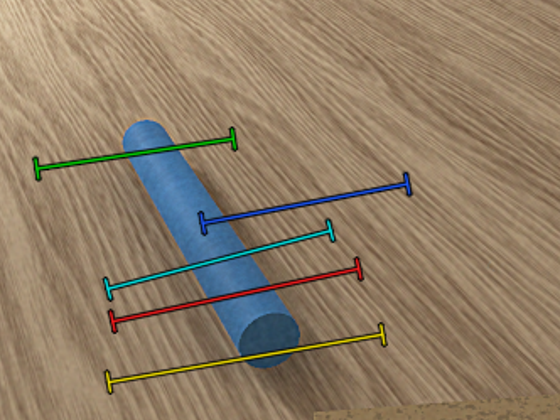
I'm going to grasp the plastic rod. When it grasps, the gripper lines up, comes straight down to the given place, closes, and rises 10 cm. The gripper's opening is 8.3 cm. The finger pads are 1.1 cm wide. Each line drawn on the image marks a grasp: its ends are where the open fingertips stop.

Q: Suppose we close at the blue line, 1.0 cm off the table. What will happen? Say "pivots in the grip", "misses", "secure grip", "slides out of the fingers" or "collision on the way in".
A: collision on the way in
